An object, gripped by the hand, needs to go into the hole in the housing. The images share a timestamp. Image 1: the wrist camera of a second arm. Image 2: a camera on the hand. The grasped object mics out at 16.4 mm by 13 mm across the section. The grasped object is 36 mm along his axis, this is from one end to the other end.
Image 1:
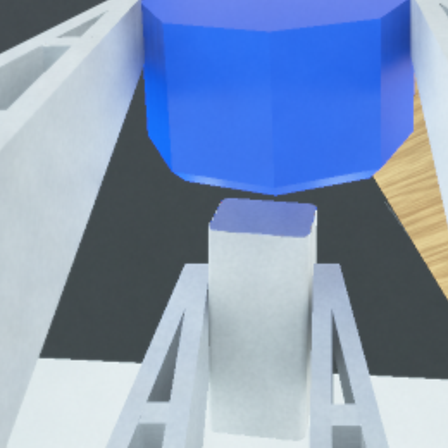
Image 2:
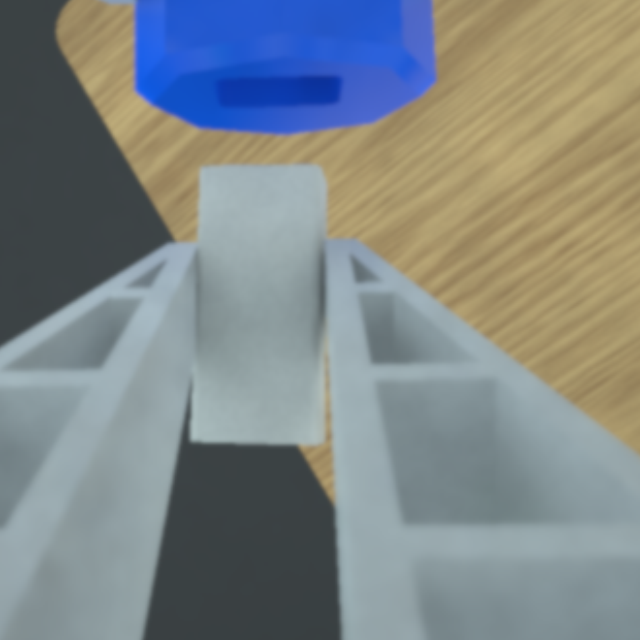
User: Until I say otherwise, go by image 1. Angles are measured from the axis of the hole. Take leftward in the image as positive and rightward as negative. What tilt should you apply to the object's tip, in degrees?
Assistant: 3°
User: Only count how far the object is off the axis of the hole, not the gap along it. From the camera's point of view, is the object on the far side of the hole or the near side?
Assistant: The far side
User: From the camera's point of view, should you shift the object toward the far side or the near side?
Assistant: The near side
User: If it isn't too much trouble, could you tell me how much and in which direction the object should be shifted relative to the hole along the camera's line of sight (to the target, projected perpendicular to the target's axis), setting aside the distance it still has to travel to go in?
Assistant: 2.1 mm toward the camera
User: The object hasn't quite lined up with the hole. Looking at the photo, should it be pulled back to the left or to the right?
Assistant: It should be pulled back to the right.
